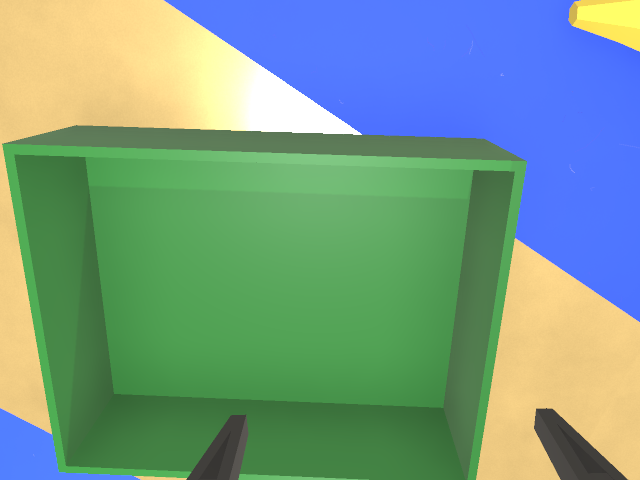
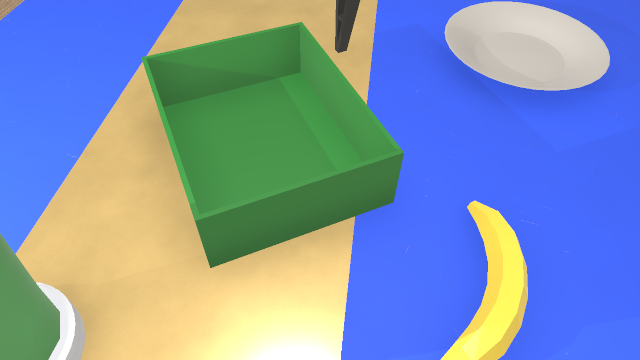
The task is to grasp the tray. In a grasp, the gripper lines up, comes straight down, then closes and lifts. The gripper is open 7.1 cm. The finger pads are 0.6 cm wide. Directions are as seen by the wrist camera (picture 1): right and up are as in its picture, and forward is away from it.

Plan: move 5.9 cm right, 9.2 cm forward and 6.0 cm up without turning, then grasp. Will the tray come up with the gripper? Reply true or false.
true

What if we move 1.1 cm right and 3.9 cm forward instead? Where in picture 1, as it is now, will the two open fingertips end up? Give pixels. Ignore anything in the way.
(298, 381) and (518, 375)
